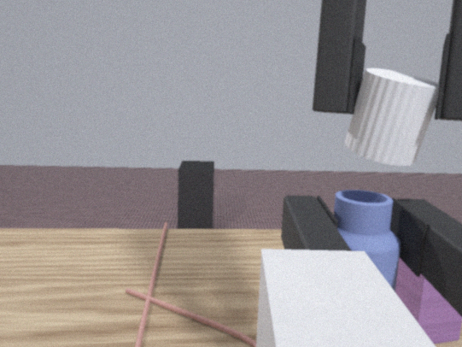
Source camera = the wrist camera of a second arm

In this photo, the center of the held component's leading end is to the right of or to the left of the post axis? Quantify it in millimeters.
right, 3 mm
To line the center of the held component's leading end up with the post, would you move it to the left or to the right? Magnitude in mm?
left, 3 mm
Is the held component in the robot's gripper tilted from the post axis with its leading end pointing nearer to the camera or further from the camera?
further
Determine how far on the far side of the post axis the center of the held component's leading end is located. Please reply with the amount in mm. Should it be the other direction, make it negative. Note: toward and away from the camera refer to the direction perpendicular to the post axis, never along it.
+5
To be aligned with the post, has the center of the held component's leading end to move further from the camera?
no
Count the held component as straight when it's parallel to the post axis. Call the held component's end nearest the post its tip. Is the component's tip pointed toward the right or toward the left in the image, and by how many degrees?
Toward the left, 11°
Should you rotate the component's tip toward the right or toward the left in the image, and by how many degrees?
Toward the right, 11°
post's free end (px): [363, 196]
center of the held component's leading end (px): [379, 150]
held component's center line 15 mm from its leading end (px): [393, 106]
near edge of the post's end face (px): [362, 203]
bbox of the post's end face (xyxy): [335, 189, 392, 204]
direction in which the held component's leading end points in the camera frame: [-0.16, 0.91, 0.39]
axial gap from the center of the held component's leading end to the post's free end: 15 mm
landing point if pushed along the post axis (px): [374, 193]
